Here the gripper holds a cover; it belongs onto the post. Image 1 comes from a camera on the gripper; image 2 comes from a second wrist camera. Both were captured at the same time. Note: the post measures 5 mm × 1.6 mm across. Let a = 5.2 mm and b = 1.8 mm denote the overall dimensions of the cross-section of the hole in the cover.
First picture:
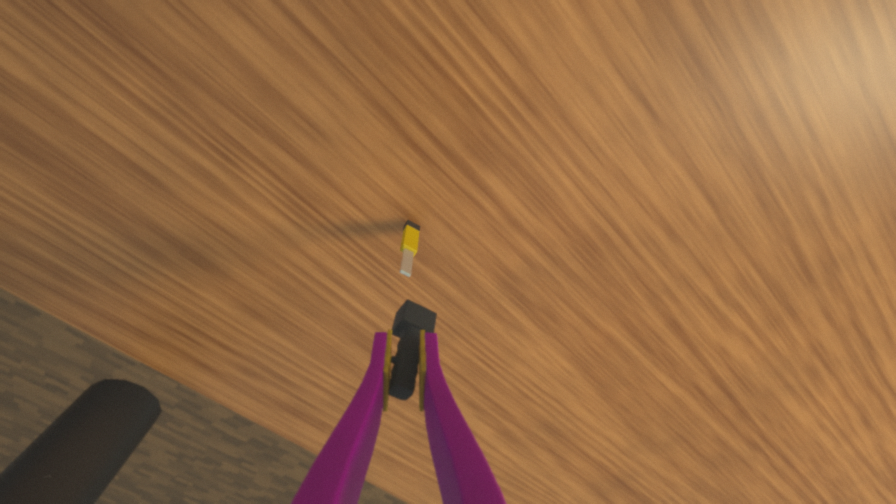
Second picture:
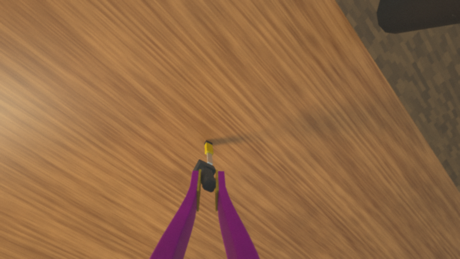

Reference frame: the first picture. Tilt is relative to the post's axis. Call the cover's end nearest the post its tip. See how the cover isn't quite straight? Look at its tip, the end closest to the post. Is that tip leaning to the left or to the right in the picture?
Right

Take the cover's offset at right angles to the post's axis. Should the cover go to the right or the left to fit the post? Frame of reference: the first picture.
It should go to the left.

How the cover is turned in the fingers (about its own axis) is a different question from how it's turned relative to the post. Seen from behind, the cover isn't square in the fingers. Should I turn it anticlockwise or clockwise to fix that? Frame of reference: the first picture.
anticlockwise

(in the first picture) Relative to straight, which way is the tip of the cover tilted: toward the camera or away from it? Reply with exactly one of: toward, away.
toward

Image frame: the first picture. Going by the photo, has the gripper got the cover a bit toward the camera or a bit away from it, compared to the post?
A bit away from the camera, 5.6 mm.
